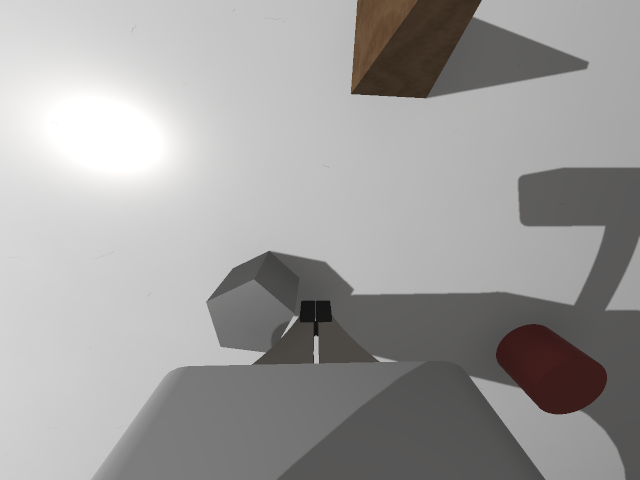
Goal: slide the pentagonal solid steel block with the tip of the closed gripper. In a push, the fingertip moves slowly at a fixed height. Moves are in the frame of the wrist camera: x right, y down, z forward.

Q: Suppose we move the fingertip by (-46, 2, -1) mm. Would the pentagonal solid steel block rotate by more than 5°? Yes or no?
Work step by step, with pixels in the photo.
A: The push goes from (315, 304) to (250, 307).
In the photo, it goes mostly left.
The center of mass is at (258, 298). Projected to the push's height, it's at (263, 287).
The push's line passes below the center of mass.
Pushing left, below the center of mass, turns it clockwise.
Answer: Yes
